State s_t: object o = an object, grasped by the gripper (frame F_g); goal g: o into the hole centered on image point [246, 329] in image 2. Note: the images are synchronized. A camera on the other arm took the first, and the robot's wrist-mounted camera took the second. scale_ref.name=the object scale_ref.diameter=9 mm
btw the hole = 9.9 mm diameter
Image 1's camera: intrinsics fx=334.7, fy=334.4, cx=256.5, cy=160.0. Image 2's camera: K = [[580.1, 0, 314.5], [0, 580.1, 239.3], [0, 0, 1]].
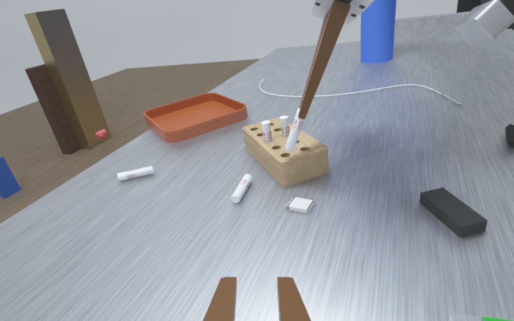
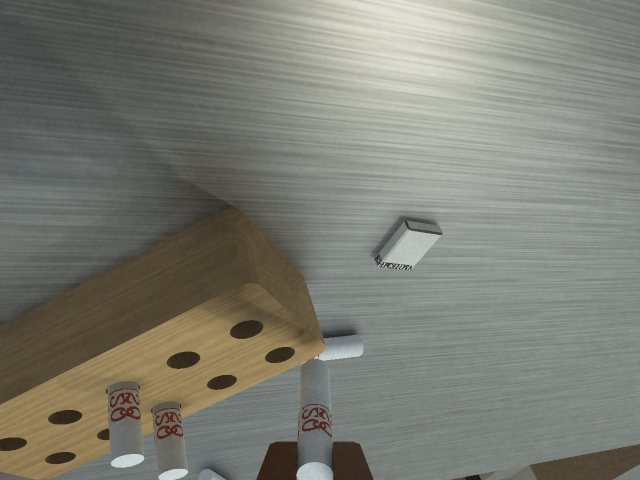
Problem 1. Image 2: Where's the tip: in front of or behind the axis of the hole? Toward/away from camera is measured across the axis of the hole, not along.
behind
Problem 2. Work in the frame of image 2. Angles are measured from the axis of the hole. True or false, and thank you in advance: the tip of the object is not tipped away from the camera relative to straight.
False
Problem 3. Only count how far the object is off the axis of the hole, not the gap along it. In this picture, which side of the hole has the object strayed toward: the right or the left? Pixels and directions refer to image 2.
It has strayed toward the right.
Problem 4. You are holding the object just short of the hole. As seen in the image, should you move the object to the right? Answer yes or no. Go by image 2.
No
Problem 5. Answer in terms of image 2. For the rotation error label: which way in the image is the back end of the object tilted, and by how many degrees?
Left, 12°
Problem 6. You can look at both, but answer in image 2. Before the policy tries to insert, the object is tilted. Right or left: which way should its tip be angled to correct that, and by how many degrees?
Left, 12 degrees
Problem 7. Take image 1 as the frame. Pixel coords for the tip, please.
(289, 149)
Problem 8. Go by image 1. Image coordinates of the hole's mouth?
(304, 149)
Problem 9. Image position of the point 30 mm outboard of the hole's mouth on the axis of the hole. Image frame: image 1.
(302, 121)
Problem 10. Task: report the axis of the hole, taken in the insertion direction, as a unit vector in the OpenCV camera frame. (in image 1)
[0.14, 0.88, 0.45]
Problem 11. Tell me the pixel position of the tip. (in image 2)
(314, 369)
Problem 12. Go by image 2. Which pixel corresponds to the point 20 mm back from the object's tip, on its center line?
(314, 416)
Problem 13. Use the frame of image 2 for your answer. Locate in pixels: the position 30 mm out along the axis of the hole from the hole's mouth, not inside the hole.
(268, 427)
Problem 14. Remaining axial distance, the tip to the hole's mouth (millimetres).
9.7 mm
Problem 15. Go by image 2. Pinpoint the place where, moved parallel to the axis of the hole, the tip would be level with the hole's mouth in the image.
(307, 342)
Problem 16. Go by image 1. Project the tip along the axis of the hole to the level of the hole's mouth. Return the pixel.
(290, 158)
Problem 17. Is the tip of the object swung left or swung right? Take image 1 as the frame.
It's swung left.
